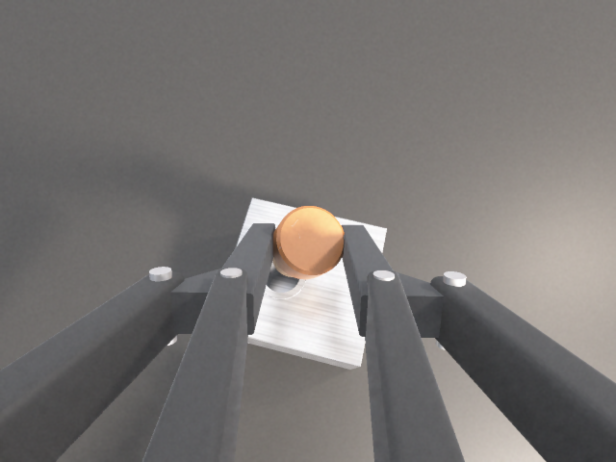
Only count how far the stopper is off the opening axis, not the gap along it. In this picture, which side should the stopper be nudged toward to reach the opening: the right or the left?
It should be nudged toward the left.
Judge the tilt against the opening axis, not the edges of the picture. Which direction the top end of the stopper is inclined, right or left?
It is inclined to the right.
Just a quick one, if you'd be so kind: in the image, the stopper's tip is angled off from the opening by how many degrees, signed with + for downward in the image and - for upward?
-5.8°
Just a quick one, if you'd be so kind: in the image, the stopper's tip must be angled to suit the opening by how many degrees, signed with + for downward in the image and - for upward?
+5.8°
